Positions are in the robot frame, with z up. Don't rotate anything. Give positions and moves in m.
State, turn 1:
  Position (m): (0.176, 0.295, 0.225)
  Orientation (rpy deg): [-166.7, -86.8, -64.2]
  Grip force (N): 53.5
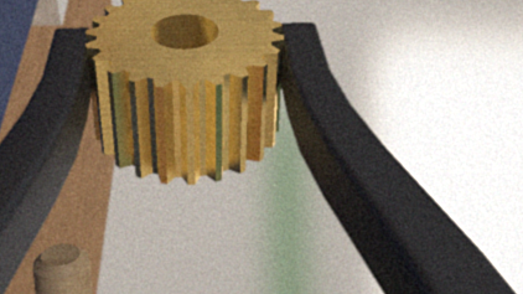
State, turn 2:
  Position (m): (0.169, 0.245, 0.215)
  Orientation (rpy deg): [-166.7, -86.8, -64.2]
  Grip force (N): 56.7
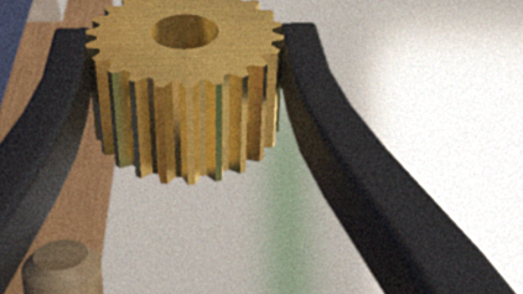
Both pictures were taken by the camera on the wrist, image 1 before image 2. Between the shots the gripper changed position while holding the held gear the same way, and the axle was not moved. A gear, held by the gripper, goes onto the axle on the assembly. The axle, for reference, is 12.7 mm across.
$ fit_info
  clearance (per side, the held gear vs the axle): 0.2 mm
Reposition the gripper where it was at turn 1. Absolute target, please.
(0.176, 0.295, 0.225)
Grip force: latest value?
56.7 N
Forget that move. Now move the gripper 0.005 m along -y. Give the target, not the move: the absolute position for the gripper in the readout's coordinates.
(0.169, 0.240, 0.215)
